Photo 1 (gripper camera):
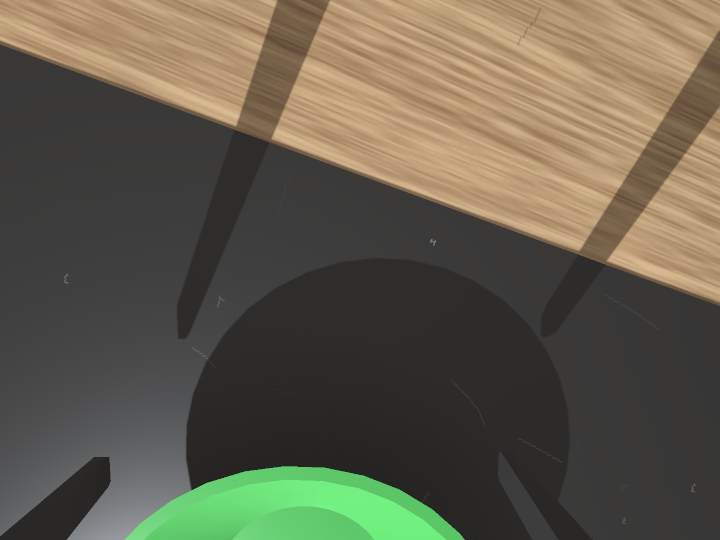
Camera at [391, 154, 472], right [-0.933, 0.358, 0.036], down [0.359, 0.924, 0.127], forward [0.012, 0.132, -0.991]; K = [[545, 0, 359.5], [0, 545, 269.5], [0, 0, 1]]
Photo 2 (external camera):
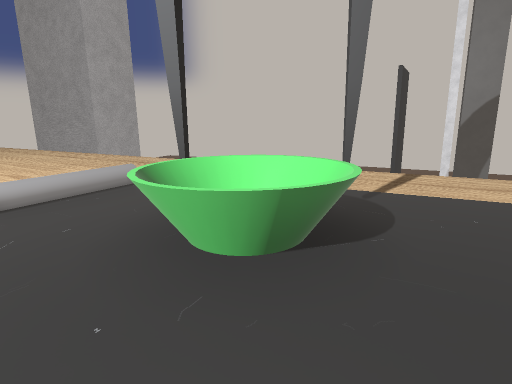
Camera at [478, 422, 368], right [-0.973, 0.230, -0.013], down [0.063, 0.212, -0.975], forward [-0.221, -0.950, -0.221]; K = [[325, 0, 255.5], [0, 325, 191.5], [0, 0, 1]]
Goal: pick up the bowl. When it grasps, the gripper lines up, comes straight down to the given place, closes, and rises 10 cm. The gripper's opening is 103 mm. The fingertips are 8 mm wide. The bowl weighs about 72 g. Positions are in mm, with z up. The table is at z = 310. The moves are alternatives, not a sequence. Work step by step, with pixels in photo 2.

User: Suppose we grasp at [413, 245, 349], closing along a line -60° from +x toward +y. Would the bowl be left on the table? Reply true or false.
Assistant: Open fingertips: [236, 148] and [379, 161]
Their height above the table: 39 mm
Way in: clear.
Between the pads: nothing. They close 4 mm short of it.
Answer: true

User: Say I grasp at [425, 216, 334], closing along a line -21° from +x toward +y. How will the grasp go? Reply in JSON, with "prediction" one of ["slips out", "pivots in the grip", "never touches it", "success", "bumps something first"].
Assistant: Open fingertips: [188, 170] and [342, 172]
Their height above the table: 24 mm
Way in: clear.
The fingers overlap it by 11 mm from their tips.
They meet a corner or a slope.
That's too steep for friction to hold.
Answer: {"prediction": "slips out"}
